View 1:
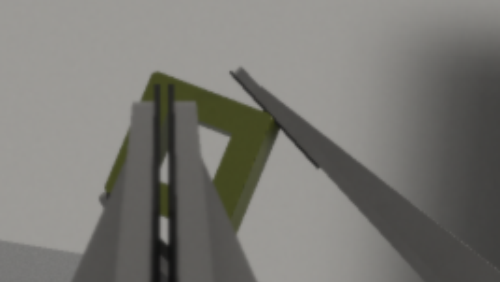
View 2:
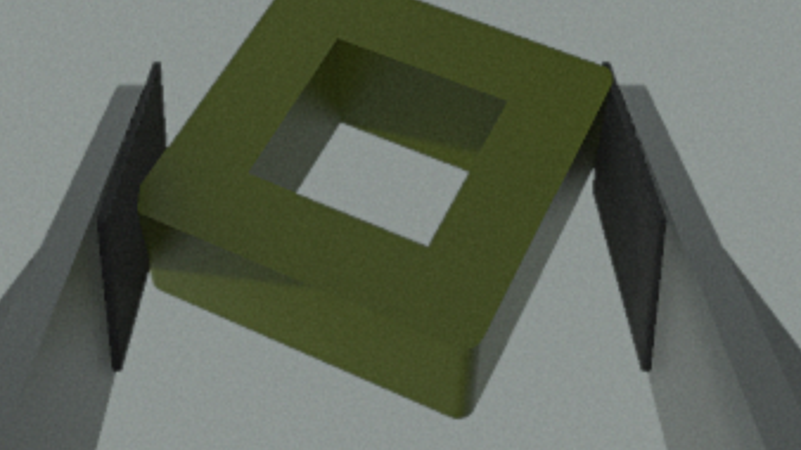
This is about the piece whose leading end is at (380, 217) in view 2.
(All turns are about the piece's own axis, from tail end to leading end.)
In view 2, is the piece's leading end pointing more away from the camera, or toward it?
away

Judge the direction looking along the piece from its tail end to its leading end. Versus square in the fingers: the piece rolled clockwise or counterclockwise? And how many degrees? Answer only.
clockwise, 26°

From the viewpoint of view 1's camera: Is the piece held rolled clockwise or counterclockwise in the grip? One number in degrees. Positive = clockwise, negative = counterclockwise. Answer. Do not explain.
-26

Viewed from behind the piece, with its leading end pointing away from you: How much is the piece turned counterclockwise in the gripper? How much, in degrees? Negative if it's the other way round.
-26

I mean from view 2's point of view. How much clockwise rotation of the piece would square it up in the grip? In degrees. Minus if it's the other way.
-26

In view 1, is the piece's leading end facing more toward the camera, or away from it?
toward
